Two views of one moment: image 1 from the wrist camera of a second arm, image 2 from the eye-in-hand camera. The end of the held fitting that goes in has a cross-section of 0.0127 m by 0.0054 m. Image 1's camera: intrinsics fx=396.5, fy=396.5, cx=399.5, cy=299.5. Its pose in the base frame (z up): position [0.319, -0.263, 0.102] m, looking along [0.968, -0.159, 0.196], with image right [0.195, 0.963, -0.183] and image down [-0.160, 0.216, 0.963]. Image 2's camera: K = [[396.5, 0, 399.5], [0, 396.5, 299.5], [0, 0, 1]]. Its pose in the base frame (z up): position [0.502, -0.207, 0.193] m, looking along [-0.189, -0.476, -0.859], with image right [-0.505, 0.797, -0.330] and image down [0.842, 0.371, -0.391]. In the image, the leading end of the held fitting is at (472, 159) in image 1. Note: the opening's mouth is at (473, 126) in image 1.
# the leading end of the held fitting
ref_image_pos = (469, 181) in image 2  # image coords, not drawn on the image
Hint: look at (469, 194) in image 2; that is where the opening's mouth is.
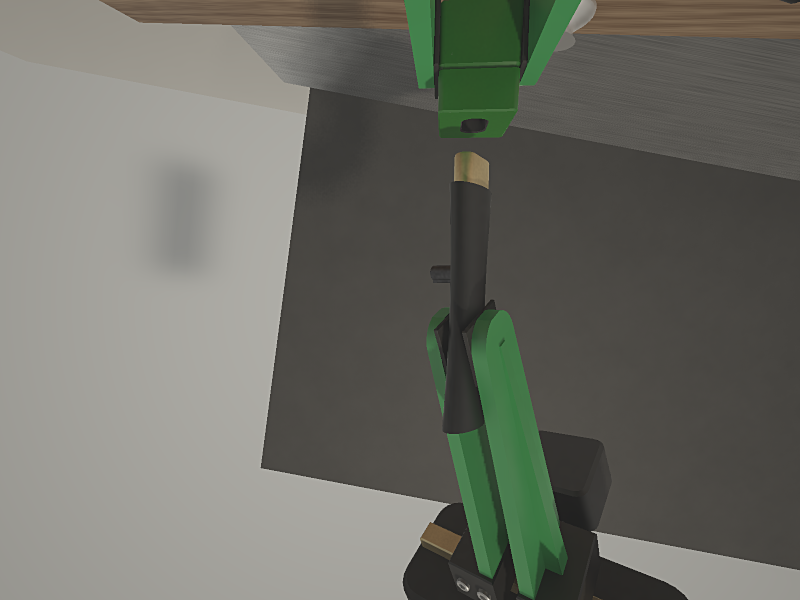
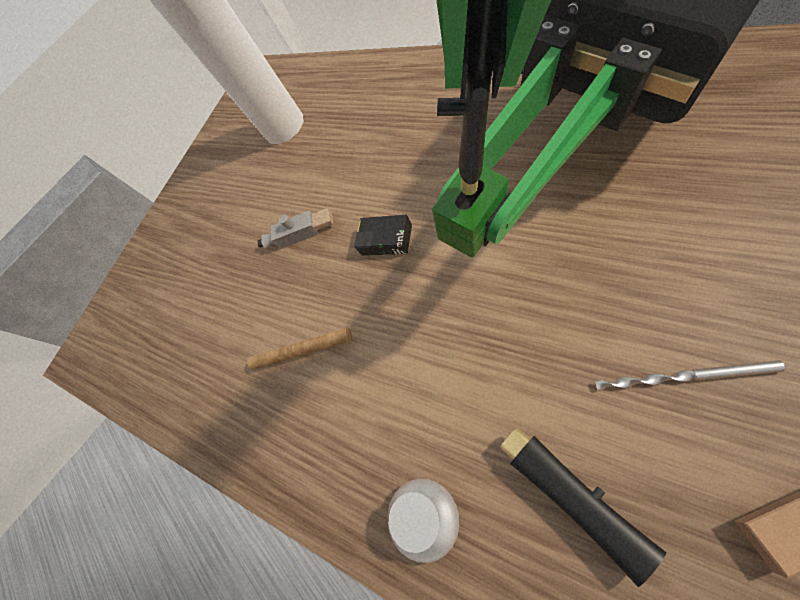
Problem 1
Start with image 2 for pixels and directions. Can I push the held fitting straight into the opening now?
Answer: No. Tilt the held fitting's rear end 5.2 deg left and 7.8 deg toward the camera, pivoting on its tip. Roll it 32.5 deg clockwise, as seen from its rear end. Then push it straight in.
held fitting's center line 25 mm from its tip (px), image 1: (469, 255)
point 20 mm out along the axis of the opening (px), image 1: (470, 206)
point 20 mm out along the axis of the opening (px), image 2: (468, 158)
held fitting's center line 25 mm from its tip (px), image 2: (474, 120)
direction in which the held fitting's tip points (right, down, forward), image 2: [0.09, 0.45, 0.89]
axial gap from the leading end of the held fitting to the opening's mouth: 8.0 mm
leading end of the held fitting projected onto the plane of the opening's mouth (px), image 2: (469, 194)
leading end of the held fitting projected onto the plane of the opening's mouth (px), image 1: (473, 126)
